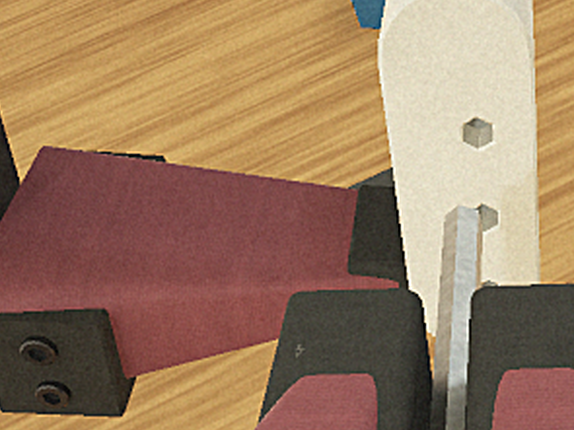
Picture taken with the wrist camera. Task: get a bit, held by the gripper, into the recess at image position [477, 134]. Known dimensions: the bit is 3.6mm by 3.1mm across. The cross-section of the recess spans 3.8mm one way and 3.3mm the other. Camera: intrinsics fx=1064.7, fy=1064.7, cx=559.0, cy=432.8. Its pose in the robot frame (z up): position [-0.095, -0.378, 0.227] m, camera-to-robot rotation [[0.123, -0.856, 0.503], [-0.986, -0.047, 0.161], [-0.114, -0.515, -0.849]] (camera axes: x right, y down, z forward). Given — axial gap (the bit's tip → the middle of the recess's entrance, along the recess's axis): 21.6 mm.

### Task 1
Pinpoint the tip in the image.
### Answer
x=463, y=219

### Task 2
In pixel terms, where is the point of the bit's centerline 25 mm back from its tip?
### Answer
x=453, y=416

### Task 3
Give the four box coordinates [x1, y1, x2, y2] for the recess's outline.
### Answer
[461, 119, 493, 149]

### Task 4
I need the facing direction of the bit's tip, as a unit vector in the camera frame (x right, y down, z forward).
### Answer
[-0.03, -0.72, 0.69]

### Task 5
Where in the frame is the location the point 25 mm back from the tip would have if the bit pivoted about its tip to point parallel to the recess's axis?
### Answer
x=453, y=416

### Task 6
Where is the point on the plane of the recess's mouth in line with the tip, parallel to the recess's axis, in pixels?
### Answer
x=469, y=99

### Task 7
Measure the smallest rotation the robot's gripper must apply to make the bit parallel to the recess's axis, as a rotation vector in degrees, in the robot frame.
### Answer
[0, 0, 0]

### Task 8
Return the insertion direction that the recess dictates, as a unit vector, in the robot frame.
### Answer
[0.96, 0.18, -0.21]

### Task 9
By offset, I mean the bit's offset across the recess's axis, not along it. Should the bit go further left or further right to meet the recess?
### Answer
right

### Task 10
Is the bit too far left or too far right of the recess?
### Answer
left

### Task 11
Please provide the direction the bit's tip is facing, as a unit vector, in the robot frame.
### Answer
[0.96, 0.18, -0.21]

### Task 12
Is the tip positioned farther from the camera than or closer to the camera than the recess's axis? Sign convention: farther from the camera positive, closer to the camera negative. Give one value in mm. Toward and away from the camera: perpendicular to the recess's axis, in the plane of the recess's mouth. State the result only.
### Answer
-4.1

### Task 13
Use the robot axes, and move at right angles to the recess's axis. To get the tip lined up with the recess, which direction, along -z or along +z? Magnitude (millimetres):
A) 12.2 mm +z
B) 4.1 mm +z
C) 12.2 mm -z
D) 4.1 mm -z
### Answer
D

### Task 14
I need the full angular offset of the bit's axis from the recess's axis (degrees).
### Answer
0 degrees
